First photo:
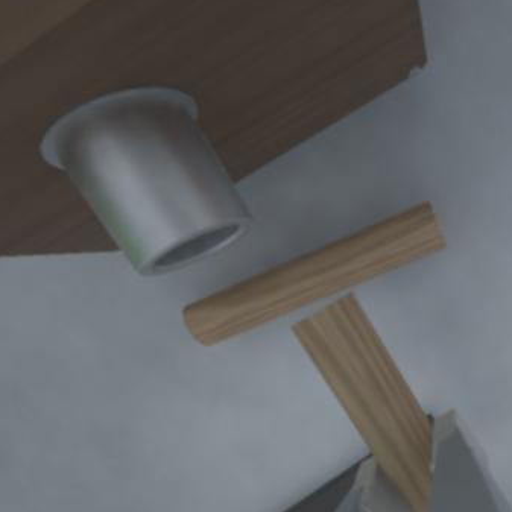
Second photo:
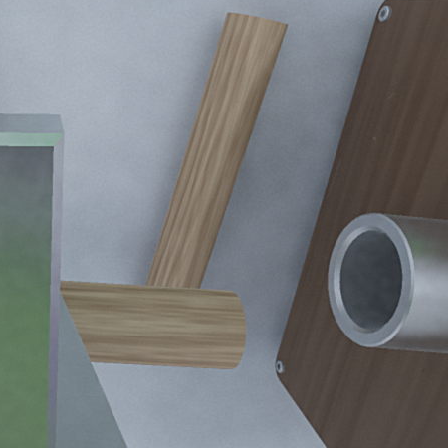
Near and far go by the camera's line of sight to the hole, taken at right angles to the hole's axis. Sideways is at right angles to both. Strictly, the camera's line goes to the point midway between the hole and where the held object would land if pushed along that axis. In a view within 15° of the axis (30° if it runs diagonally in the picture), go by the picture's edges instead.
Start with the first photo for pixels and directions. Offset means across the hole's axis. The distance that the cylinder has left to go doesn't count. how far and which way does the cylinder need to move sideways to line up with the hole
17.2 mm left
